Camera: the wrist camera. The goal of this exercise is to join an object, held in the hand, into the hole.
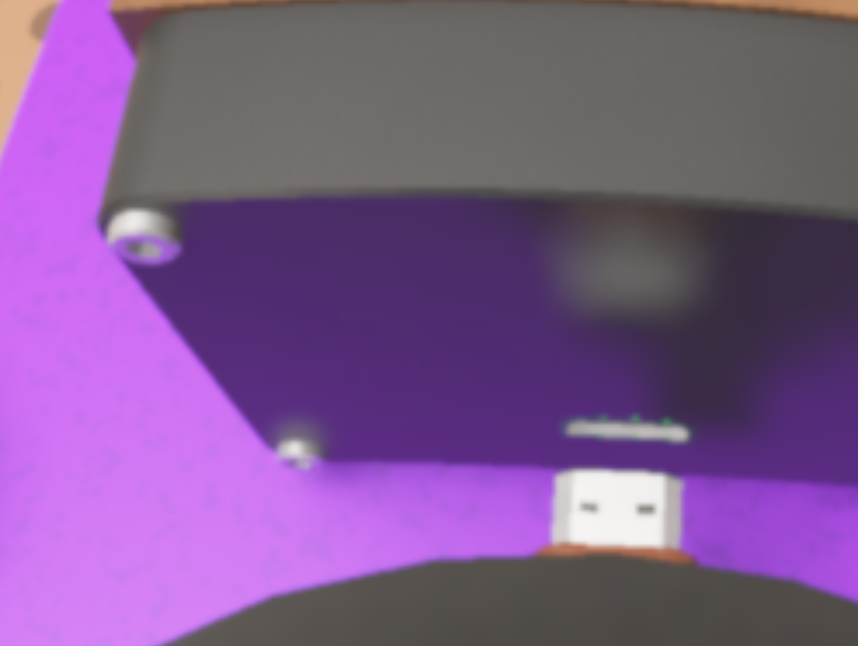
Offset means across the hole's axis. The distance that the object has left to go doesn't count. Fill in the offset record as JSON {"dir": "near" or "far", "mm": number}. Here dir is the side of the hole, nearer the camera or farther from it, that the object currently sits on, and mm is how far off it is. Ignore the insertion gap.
{"dir": "near", "mm": 13}
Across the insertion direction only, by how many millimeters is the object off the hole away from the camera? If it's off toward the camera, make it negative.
-13 mm
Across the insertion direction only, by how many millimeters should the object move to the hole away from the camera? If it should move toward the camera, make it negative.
+13 mm
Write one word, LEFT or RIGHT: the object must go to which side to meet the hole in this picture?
RIGHT
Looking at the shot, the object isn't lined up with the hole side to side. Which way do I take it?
Right
